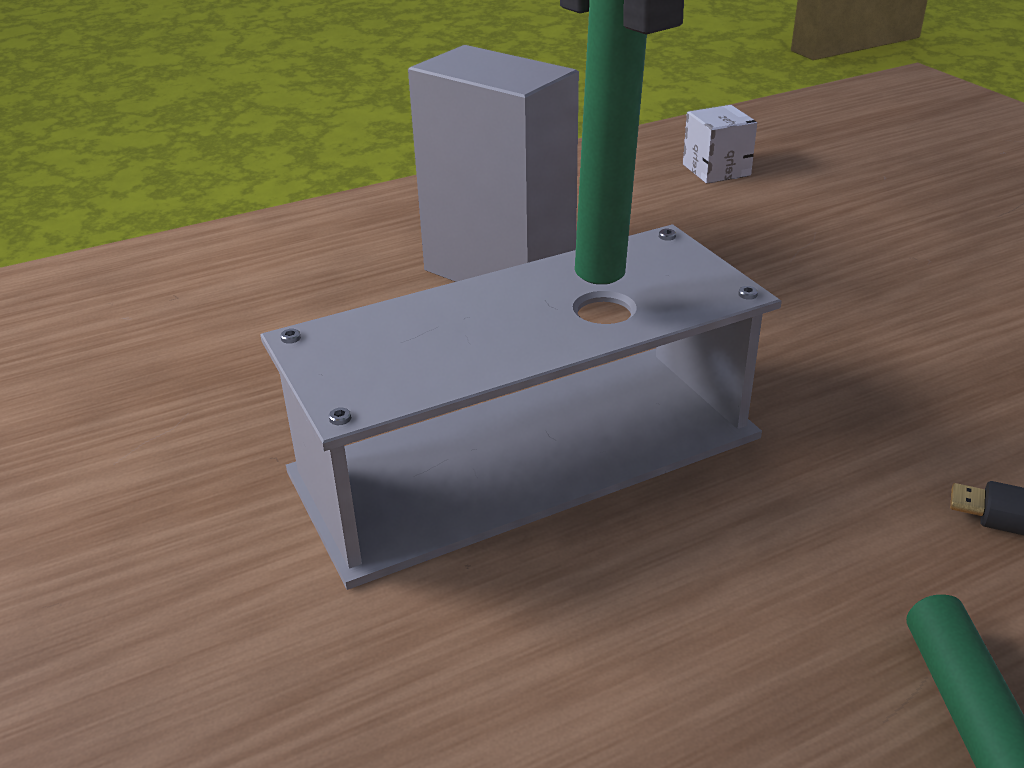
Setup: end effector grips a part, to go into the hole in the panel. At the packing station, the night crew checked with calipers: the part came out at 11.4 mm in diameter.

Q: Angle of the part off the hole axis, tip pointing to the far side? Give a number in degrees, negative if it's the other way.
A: 2
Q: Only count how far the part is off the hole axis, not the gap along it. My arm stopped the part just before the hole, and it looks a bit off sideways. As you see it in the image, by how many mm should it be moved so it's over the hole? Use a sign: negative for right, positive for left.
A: -1.3 mm
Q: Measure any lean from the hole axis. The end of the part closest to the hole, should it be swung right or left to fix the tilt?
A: It should be swung right.
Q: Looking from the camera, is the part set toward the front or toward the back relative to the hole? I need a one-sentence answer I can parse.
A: It is set toward the front.
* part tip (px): (599, 273)
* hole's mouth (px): (604, 307)
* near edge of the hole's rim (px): (604, 321)
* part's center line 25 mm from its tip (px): (607, 170)
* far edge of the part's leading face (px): (600, 262)
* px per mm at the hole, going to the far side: 2.3
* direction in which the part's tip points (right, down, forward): [-0.01, 0.79, 0.61]
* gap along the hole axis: 0.92 cm
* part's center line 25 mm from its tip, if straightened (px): (603, 168)
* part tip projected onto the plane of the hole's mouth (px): (598, 308)
